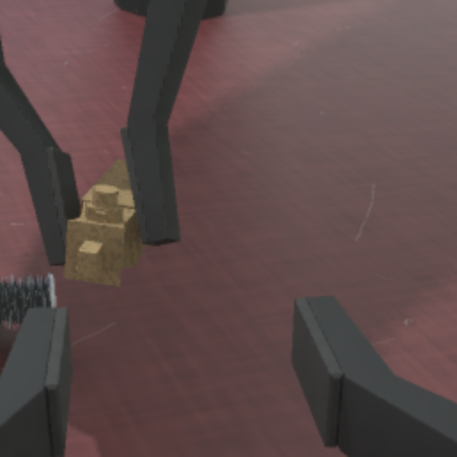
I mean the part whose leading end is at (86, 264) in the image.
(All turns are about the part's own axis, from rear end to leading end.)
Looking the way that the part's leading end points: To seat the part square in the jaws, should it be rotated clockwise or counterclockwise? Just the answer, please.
Clockwise

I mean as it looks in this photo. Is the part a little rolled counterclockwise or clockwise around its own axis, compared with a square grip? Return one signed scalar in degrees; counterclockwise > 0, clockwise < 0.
-22

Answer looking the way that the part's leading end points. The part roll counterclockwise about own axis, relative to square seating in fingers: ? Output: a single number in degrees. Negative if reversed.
22
